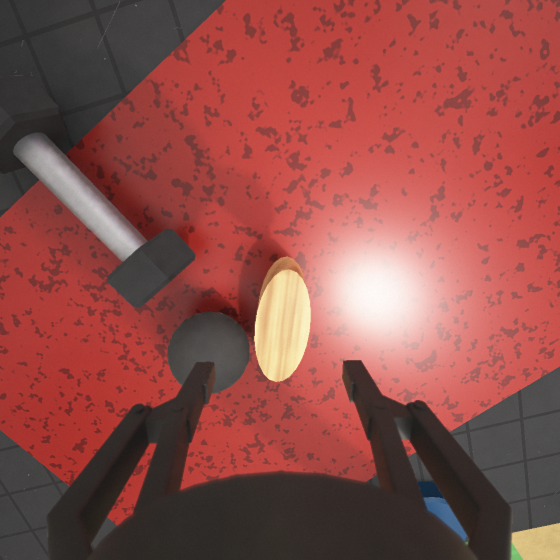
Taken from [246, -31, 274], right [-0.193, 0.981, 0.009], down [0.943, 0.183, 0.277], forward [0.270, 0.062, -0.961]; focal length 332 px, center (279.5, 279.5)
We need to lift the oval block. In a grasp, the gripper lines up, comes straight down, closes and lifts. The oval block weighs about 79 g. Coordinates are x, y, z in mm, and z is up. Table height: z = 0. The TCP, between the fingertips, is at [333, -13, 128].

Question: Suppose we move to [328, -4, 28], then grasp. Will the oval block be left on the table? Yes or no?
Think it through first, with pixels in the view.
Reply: Open fingertips: [250, 297] and [331, 296]
Their height above the table: 28 mm
Way in: clear.
The fingers overlap it by 16 mm from their tips.
Width at the pads: 39 mm
Once gripped, the pads press on it about 10° from head-on.
Weight: about 79 g
Center of mass: [281, 317], 19 mm horizontally from the middle of where it's gripped
The pads can hold that.
Answer: No

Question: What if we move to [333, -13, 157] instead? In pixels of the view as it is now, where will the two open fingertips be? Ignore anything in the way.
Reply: [203, 407] and [355, 405]

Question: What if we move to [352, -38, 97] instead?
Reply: [178, 363] and [284, 362]
